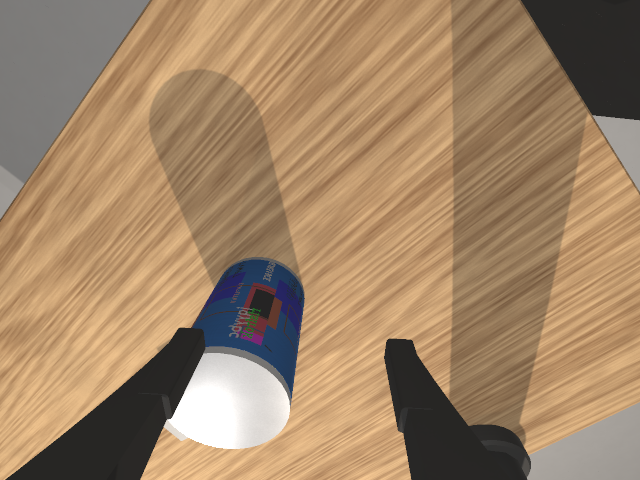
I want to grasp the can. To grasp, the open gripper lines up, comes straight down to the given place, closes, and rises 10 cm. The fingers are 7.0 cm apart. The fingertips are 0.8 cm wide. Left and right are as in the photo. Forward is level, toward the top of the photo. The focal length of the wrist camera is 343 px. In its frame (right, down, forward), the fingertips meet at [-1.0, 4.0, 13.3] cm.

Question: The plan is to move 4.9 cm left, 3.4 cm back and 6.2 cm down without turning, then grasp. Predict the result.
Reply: It slips out as the fingers close.

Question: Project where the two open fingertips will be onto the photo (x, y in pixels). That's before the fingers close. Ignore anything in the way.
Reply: [166, 314] and [283, 320]
